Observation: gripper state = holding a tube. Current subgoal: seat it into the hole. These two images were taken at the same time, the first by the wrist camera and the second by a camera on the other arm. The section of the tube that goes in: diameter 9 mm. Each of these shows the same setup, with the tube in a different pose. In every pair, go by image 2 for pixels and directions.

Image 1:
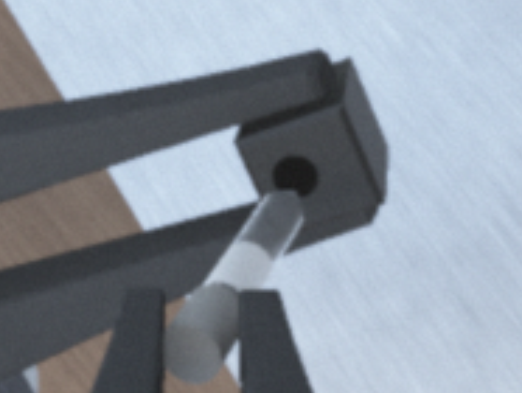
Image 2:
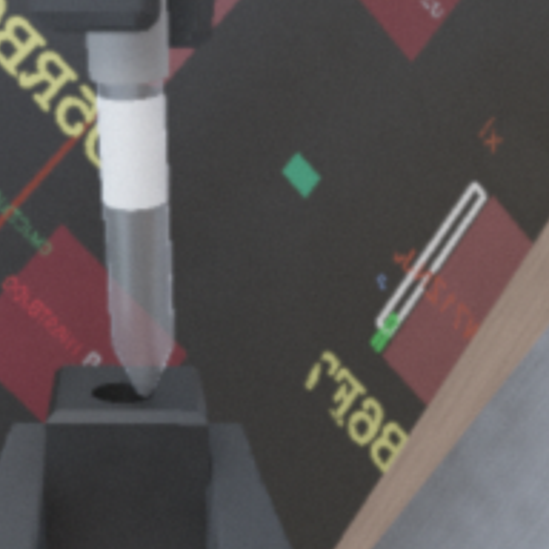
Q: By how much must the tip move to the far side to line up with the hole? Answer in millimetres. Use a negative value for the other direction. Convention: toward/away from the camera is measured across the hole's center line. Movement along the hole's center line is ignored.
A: 1.9

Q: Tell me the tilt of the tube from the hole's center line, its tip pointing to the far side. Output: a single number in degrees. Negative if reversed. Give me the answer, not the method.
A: 9

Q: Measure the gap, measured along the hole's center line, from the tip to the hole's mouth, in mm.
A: 0.8

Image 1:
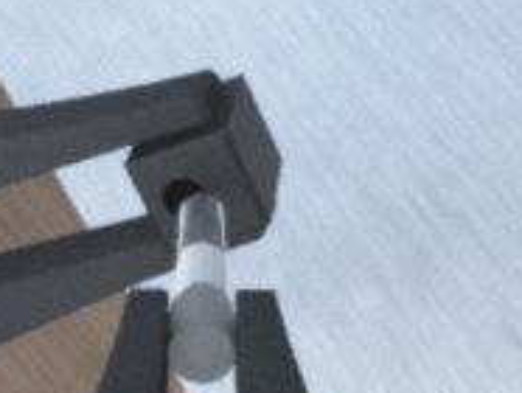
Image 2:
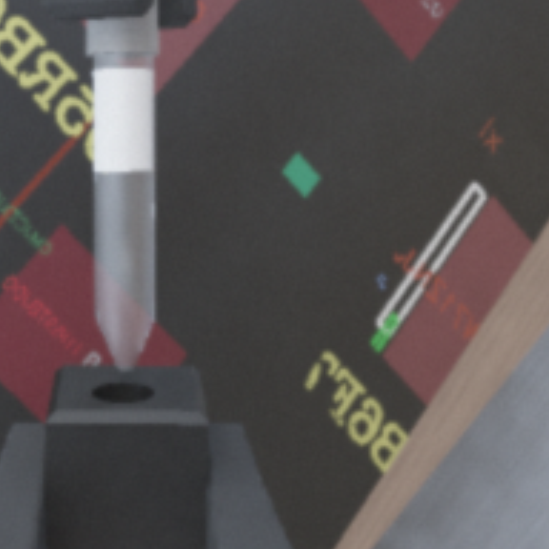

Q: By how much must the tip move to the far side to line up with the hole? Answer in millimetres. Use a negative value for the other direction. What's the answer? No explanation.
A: -4.4

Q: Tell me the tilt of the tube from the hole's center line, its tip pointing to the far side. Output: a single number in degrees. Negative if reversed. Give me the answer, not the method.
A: -9

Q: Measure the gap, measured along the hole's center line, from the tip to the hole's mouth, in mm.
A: 2.2
